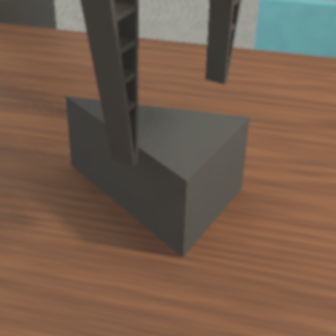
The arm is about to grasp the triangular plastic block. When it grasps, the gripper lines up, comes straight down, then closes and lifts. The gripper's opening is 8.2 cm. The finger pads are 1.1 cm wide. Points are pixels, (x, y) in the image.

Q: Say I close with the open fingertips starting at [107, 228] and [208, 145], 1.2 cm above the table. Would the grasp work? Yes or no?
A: Yes
